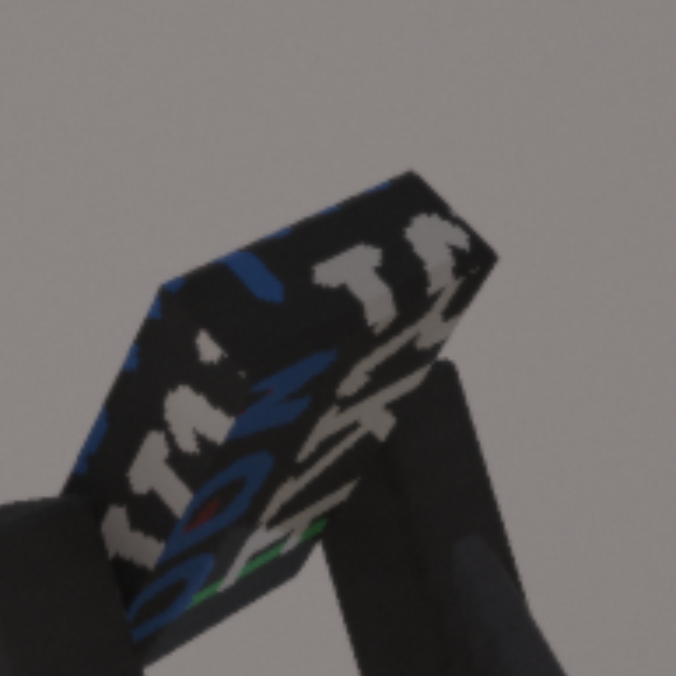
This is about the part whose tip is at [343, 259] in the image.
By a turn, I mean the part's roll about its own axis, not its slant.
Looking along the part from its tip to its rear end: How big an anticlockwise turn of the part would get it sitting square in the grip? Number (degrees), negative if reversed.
-6.8

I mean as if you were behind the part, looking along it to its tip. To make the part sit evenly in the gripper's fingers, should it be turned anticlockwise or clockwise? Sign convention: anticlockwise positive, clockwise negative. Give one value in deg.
6.8
